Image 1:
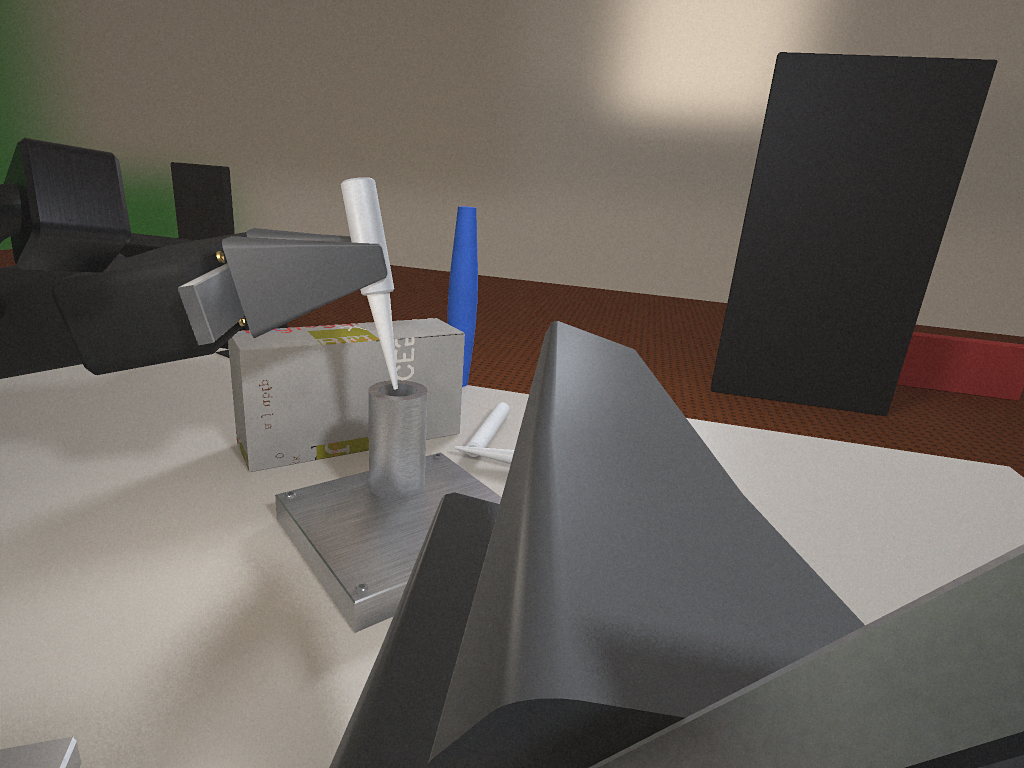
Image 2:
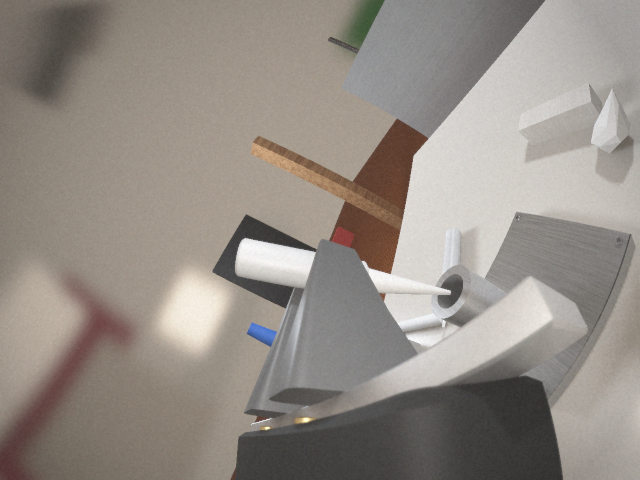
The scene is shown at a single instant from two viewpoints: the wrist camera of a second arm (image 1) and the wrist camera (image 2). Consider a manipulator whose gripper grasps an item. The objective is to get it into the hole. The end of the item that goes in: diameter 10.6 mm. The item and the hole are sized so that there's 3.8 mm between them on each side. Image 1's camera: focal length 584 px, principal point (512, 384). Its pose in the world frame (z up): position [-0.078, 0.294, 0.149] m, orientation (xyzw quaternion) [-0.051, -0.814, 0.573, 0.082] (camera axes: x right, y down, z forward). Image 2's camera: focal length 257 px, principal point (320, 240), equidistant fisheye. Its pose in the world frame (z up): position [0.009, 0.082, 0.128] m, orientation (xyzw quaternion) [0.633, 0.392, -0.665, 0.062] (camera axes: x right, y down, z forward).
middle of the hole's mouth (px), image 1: (398, 389)
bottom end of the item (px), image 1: (395, 388)
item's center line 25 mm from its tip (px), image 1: (386, 337)
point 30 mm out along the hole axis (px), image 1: (398, 329)
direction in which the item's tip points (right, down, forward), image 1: [0.14, 0.97, 0.19]
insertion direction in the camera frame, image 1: [-0.08, 0.94, 0.33]
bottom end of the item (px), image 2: (449, 292)
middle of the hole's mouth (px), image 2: (449, 291)
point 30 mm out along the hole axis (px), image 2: (402, 266)
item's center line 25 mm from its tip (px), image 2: (406, 286)
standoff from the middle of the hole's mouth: 0.4 mm
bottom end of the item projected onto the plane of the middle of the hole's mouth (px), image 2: (450, 293)
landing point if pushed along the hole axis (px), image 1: (395, 389)
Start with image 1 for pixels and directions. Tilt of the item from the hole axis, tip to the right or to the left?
right
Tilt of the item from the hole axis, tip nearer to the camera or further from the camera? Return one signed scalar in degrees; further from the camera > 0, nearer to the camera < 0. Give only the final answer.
-11
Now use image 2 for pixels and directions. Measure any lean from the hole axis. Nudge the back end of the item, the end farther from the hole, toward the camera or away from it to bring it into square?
Away from it
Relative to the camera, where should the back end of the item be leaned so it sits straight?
Away from the camera
